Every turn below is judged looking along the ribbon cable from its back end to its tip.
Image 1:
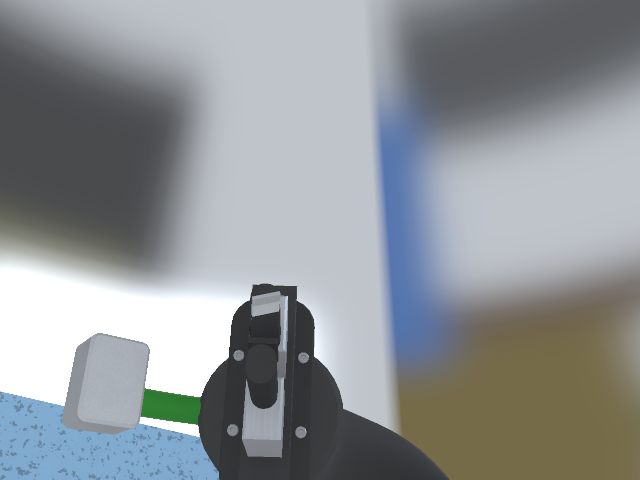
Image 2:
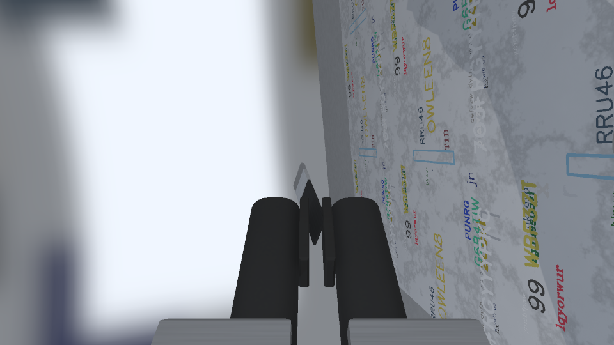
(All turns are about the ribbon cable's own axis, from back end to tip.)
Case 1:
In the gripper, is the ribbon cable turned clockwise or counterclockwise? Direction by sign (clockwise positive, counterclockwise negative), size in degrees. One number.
17
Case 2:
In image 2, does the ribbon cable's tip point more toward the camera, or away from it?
Away
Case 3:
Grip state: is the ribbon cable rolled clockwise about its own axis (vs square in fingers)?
Yes
